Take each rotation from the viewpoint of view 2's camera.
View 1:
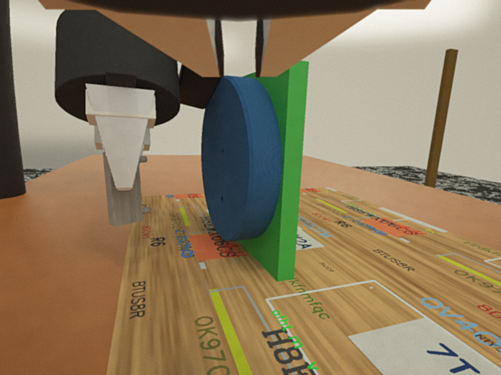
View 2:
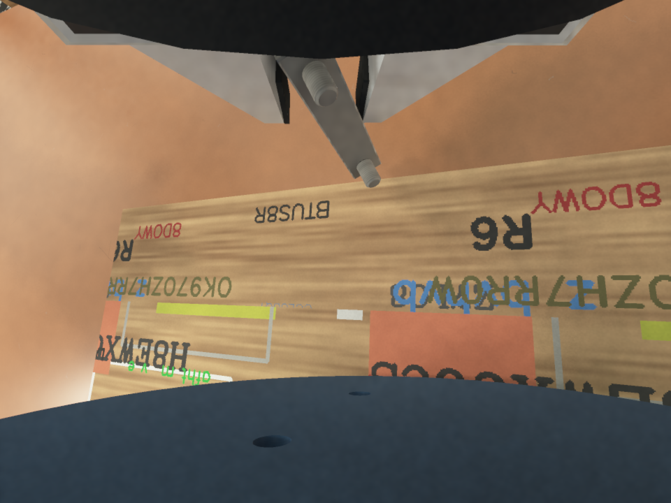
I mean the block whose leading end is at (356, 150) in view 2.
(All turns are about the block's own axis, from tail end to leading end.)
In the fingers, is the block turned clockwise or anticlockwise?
anticlockwise
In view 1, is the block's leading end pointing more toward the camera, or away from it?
away
